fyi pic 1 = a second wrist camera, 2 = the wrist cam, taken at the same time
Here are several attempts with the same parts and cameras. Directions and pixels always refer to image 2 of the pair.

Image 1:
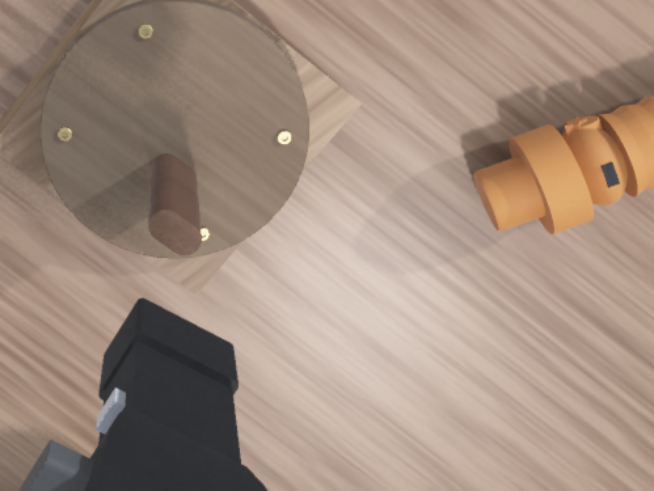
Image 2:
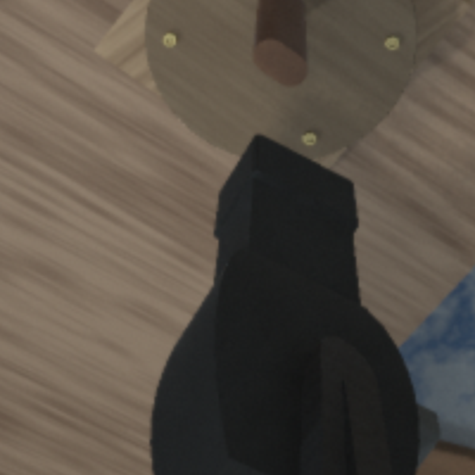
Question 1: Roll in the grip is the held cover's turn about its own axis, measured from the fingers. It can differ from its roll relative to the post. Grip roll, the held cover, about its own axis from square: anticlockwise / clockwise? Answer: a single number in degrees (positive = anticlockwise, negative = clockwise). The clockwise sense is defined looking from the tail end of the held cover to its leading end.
8

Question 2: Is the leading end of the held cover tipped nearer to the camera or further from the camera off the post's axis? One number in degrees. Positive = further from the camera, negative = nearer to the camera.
0

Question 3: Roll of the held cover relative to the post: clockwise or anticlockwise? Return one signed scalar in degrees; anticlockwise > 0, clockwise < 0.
8

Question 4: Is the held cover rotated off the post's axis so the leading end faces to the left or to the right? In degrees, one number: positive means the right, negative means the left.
0

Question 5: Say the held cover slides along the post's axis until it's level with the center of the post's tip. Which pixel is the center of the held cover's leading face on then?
(287, 64)

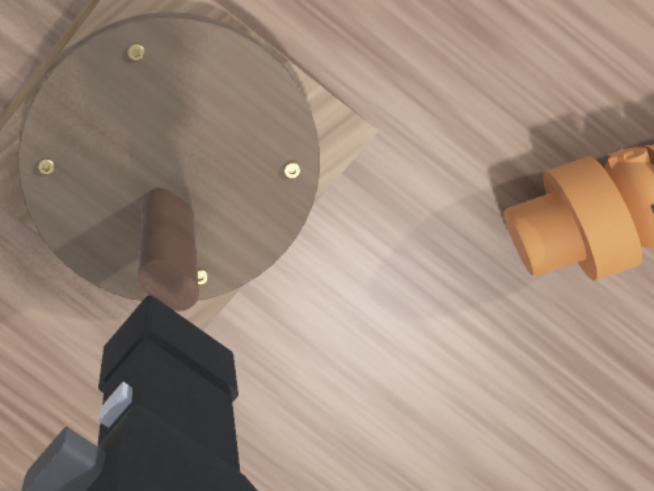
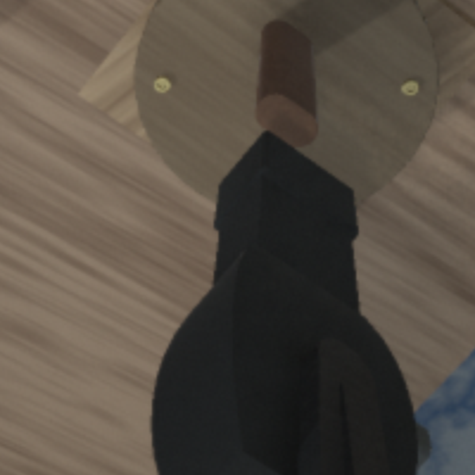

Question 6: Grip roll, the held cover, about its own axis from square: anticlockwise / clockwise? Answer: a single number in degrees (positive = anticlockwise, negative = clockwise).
0

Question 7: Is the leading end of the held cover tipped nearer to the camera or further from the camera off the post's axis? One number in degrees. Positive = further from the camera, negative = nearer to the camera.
0

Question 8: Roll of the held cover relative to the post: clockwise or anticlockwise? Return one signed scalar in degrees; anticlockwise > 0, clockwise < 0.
0

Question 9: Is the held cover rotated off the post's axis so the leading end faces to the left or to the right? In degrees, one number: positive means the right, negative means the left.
0

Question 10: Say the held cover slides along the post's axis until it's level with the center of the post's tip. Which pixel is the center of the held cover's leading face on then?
(286, 121)
